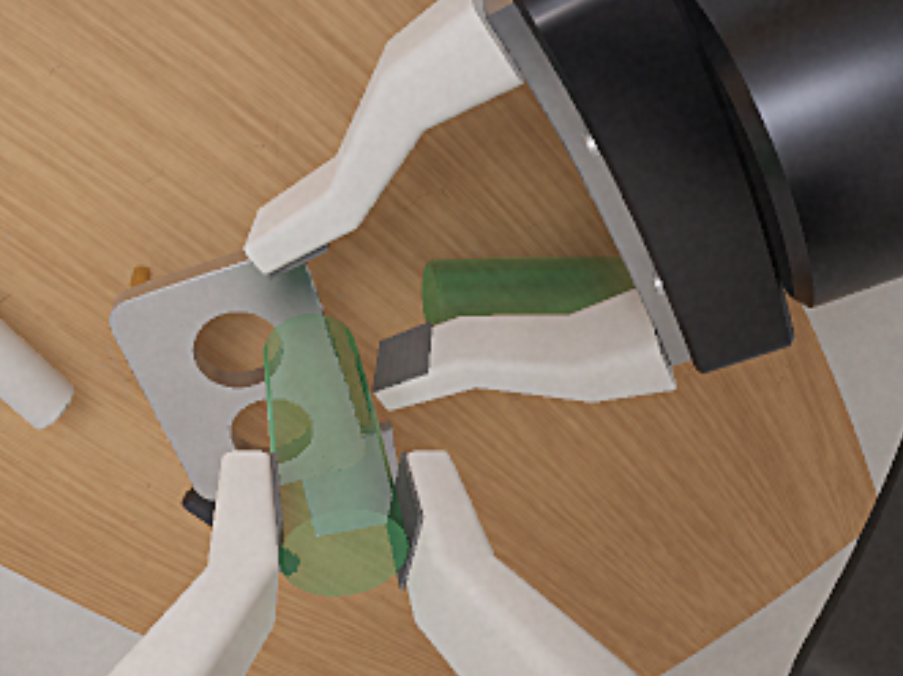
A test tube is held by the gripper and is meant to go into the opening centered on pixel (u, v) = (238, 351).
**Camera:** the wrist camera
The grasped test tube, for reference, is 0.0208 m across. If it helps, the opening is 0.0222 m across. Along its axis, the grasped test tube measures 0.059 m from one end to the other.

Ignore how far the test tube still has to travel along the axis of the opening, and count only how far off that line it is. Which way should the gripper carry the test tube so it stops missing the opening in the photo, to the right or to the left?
It should carry it to the left.

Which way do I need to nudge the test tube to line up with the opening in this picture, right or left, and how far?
Left, 16.6 mm

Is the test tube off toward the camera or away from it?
toward

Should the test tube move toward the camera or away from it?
away
